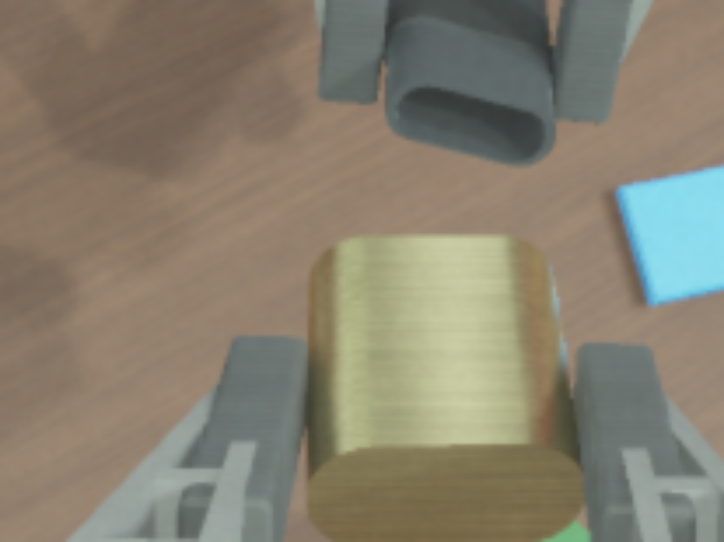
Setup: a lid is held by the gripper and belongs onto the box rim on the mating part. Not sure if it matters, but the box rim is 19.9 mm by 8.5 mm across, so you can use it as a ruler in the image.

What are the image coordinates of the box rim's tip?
(471, 124)
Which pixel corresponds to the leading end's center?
(431, 283)
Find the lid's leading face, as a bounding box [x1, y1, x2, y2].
[308, 233, 552, 332]
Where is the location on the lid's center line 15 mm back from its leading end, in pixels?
(439, 392)
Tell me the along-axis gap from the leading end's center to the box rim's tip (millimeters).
28.5
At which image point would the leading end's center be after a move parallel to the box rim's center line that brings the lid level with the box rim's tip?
(428, 111)
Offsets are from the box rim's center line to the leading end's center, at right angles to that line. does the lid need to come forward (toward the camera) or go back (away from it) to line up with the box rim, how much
back, 2.0 mm
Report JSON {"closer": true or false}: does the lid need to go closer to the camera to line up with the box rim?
{"closer": false}
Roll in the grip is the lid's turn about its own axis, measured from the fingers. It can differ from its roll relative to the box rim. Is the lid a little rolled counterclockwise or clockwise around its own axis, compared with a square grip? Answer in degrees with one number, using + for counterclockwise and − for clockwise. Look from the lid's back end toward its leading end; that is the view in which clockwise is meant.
-2
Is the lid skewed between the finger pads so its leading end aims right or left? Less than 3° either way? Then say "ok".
Left
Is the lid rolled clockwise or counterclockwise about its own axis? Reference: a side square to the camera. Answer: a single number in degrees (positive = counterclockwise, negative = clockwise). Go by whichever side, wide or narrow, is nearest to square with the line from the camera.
-6
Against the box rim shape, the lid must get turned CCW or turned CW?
CW
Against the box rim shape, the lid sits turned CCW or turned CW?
CCW
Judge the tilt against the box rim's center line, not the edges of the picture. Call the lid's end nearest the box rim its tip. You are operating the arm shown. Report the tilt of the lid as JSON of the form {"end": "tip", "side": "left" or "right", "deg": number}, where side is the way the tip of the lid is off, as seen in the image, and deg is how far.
{"end": "tip", "side": "left", "deg": 2}
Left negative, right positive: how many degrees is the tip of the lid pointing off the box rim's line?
-2°
